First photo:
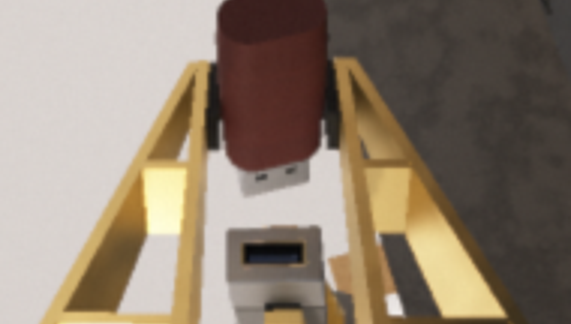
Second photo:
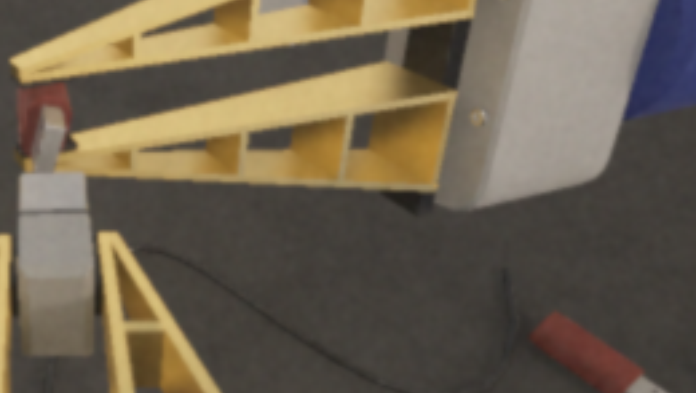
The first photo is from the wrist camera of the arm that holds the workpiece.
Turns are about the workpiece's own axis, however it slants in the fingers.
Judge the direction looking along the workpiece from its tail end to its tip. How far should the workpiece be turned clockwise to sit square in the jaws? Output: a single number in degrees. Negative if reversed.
15
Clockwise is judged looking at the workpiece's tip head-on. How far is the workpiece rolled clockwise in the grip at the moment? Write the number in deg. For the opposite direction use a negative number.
15
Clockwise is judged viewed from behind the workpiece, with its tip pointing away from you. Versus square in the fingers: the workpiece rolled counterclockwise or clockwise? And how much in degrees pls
counterclockwise, 15°
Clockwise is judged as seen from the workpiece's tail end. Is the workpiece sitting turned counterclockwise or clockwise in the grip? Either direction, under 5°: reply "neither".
counterclockwise
